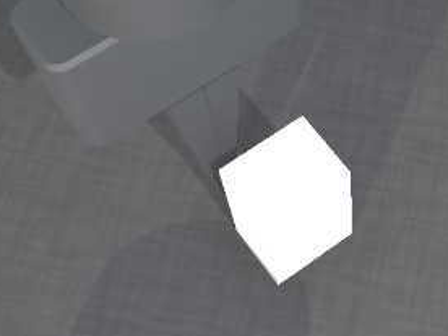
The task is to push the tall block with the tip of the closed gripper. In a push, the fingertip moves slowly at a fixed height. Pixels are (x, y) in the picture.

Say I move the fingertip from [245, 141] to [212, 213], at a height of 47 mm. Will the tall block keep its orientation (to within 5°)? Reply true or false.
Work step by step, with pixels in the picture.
In the picture, it goes mostly down.
The center of mass is at [289, 203]. Projected to the push's height, it's at [287, 187].
The push's line passes left of the center of mass.
Pushing down, left of the center of mass, turns it counterclockwise.
Answer: false
